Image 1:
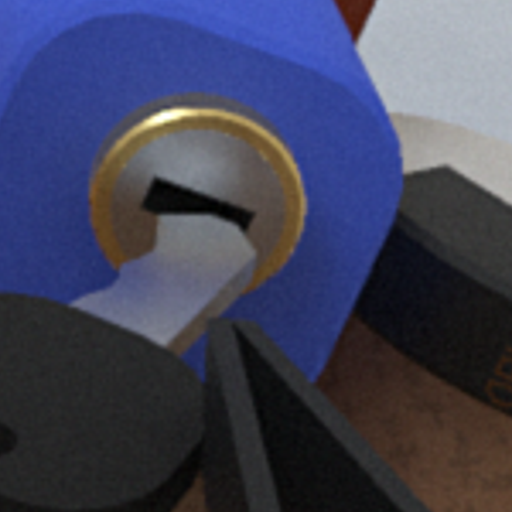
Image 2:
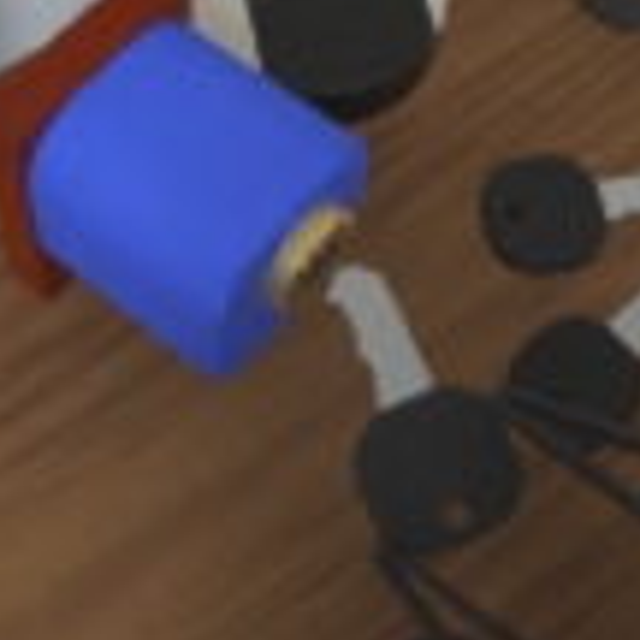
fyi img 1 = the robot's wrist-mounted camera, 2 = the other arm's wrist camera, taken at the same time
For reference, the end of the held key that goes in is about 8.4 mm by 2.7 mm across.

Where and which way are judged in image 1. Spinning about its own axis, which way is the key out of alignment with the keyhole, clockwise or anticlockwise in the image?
It's out anticlockwise.
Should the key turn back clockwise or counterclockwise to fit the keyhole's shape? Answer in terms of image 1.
clockwise
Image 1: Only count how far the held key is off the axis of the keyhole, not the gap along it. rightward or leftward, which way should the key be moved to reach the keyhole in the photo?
leftward
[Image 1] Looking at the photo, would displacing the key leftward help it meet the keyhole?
Yes
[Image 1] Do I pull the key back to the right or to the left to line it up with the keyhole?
left
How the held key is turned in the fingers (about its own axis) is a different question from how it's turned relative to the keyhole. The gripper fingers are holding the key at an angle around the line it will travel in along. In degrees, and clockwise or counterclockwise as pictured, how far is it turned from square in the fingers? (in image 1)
7 degrees, clockwise
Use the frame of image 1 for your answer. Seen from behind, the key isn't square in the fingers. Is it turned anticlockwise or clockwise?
clockwise
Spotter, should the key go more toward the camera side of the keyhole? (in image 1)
Yes
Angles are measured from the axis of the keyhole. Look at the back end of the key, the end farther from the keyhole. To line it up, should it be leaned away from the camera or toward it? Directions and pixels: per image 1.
Away
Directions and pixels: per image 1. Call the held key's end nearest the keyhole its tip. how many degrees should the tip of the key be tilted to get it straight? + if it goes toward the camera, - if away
+7°
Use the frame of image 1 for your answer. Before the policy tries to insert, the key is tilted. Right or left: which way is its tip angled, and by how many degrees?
Right, 28 degrees
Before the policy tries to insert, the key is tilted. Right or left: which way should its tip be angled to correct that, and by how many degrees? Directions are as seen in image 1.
Left, 28 degrees
